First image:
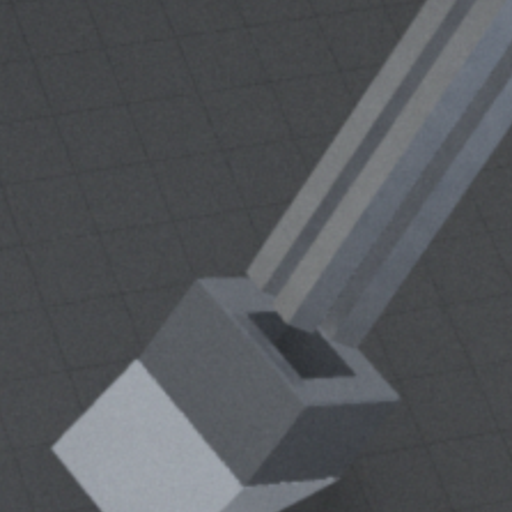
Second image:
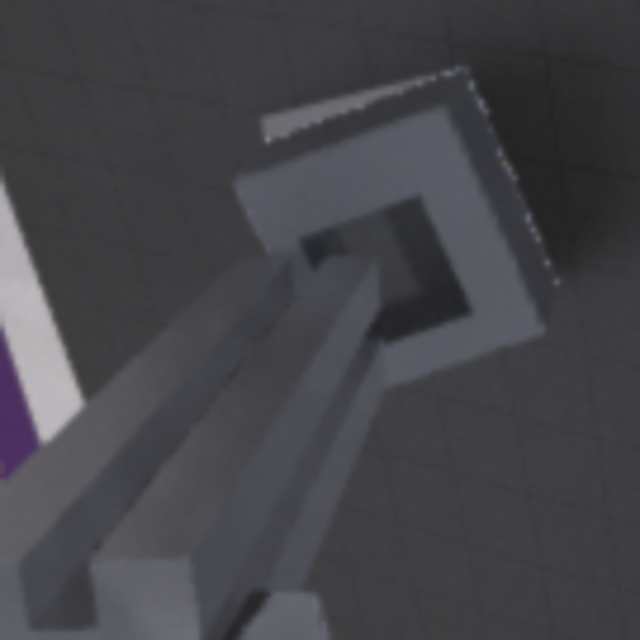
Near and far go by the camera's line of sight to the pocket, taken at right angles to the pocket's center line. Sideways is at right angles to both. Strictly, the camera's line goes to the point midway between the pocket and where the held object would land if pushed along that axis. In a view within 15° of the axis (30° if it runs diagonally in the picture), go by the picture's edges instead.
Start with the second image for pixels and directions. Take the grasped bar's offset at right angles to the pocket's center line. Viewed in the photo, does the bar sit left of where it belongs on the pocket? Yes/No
Yes
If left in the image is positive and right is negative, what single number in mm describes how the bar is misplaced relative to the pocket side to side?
+6 mm
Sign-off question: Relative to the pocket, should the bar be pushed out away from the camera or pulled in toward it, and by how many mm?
In toward the camera, 8 mm
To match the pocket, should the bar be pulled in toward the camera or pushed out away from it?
Pulled in
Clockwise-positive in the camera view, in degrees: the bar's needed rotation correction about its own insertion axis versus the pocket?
-20°
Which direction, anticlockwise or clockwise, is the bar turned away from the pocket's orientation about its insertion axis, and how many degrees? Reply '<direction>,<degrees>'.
clockwise,20
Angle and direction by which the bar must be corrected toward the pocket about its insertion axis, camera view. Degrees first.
20° counterclockwise
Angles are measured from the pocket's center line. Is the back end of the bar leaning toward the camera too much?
Yes
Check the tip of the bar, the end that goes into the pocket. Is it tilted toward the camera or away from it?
Away from it
